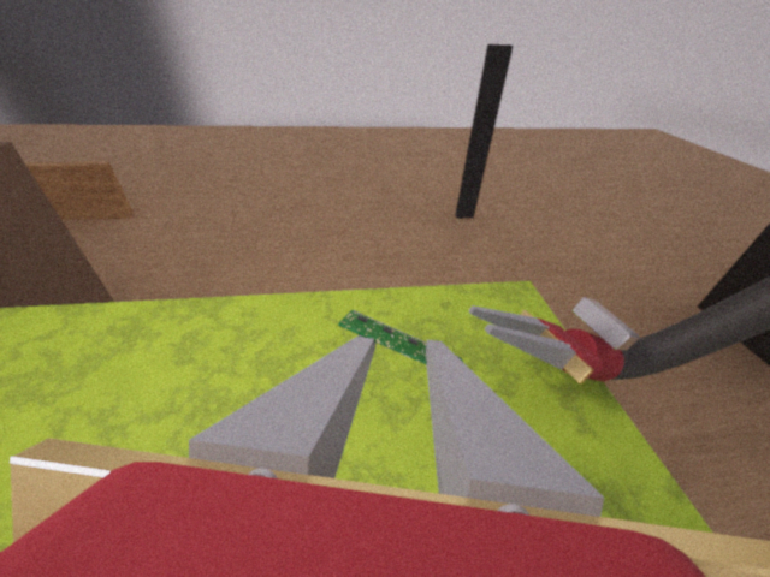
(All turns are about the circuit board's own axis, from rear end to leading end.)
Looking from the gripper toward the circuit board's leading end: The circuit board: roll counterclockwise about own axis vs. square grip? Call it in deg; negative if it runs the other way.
-18
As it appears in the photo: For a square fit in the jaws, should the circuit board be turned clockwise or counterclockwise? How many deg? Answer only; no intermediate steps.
counterclockwise, 18°
